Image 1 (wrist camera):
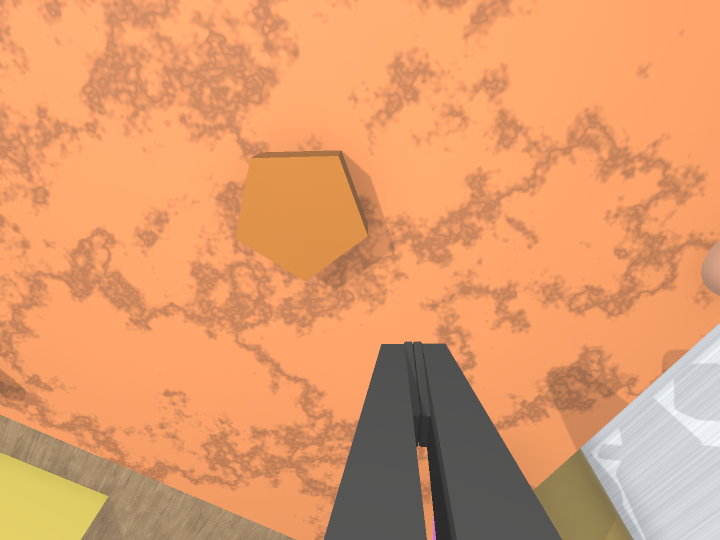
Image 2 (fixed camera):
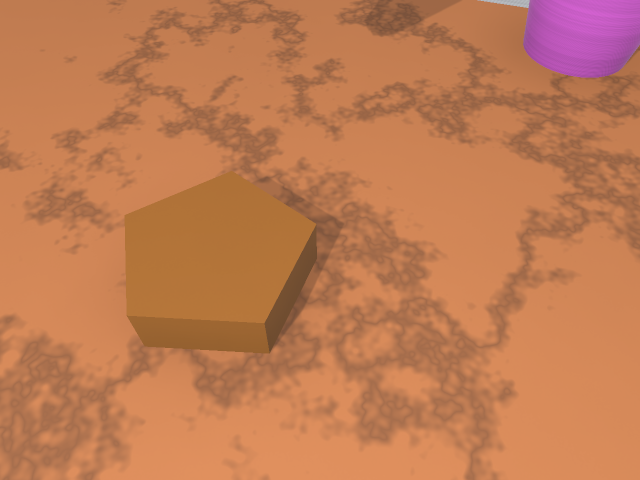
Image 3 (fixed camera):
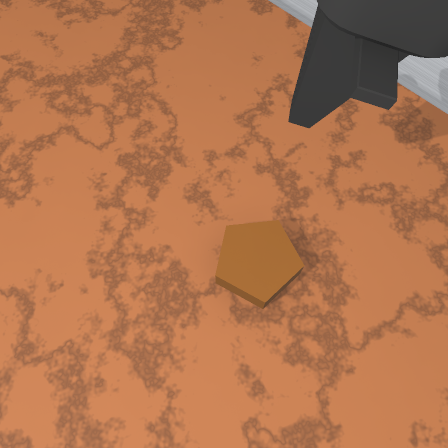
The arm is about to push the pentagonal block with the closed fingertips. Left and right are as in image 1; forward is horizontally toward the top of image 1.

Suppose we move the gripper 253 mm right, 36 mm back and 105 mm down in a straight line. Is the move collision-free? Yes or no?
Yes
